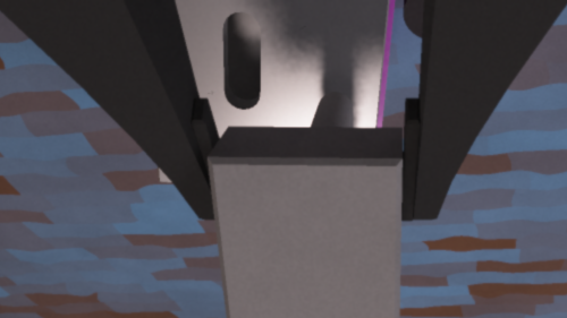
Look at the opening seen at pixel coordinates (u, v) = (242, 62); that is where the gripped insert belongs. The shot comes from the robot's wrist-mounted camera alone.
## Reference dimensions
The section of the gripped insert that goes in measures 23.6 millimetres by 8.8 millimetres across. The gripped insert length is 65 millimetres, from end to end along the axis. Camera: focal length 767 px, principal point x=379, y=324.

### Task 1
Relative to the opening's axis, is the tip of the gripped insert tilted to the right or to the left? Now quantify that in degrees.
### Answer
right, 3°
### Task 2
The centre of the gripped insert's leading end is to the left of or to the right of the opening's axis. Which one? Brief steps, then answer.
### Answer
Tip at x=336, y=139, opening at x=242, y=62
Gap along the axis ≈ 8.1 mm
Pushed straight in, it lands at x=337, y=127
Its miss has a component of 108.5 px to the right
Scale that way ≈ 4.01 px/mm
Offset = 108.5 / 4.01 = 27.1 mm
So: right
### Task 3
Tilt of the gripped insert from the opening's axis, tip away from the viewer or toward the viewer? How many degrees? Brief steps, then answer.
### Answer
Tip at x=336, y=139
50 mm back along its center line: x=316, y=217
If it were straight, that would be at x=325, y=238
The difference has a component of 17.6 px toward the viewer
At about 4.46 px/mm, that's 17.6 / 4.46 = 3.9 mm
Its back end leans asin(3.9 / 50) = 4° that way, so its tip points away from the viewer
So: away, 4°
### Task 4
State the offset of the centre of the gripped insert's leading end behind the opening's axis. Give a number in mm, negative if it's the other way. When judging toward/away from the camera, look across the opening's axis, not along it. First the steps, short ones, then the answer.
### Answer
Tip at x=336, y=139, opening at x=242, y=62
Gap along the axis ≈ 8.1 mm
Pushed straight in, it lands at x=337, y=127
Its miss has a component of 33.5 px away from the viewer
Scale that way ≈ 3.81 px/mm
Offset = 33.5 / 3.81 = 8.8 mm
So: 8.8
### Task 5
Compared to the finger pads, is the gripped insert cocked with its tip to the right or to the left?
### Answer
right
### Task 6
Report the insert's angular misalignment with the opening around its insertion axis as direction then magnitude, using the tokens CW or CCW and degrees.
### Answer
CCW 6
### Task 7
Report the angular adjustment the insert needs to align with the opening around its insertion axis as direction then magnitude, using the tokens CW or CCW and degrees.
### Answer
CW 6
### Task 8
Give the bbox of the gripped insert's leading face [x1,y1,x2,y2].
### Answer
[317, 92, 354, 183]
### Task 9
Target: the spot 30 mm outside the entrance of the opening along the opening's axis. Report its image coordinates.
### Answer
x=222, y=106
